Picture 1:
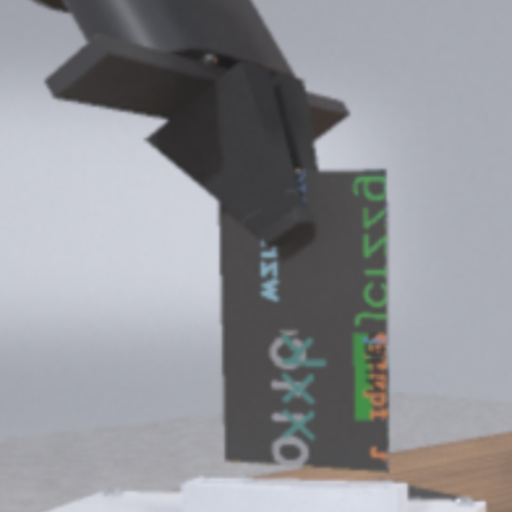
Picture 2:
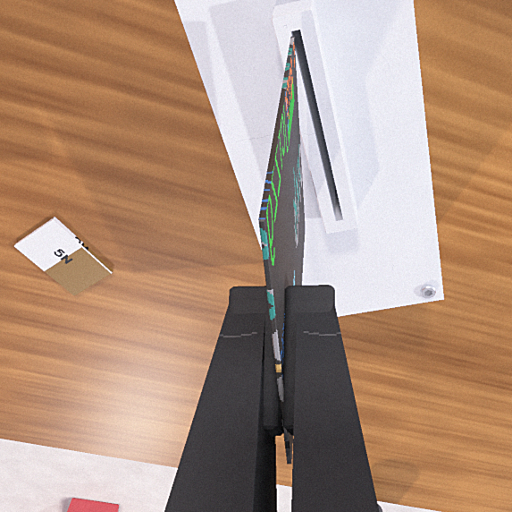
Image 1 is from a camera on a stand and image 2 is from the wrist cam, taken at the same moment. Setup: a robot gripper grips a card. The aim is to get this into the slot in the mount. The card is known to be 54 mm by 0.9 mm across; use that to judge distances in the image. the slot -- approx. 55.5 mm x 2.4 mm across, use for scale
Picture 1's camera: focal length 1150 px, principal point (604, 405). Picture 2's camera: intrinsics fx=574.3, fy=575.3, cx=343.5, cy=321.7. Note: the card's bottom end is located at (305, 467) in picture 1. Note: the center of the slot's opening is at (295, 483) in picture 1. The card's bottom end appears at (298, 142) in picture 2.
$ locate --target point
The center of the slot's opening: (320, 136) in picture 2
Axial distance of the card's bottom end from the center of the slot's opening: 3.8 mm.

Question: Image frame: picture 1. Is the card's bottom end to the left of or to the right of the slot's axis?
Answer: right
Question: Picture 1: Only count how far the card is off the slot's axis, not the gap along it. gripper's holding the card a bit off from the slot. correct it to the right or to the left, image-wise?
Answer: to the left
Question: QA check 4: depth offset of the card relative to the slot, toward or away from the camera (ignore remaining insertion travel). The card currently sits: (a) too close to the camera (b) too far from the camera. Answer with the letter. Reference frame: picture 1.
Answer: b
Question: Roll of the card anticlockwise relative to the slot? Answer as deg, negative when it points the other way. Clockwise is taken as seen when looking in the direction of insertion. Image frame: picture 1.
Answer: -11
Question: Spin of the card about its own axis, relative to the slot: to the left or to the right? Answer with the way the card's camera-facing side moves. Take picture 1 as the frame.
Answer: left
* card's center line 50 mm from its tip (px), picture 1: (302, 296)
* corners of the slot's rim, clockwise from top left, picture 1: (201, 481), (204, 480), (390, 485), (387, 486)
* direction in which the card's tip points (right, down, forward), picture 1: [-0.01, 0.99, 0.12]
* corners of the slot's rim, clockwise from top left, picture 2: (290, 31), (300, 29), (343, 219), (335, 221)
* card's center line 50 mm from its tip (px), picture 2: (289, 242)
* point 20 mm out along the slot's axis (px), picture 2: (319, 169)
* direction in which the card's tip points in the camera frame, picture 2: [-0.02, -0.66, 0.75]
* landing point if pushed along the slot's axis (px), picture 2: (299, 136)
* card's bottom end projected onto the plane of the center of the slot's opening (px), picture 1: (305, 479)
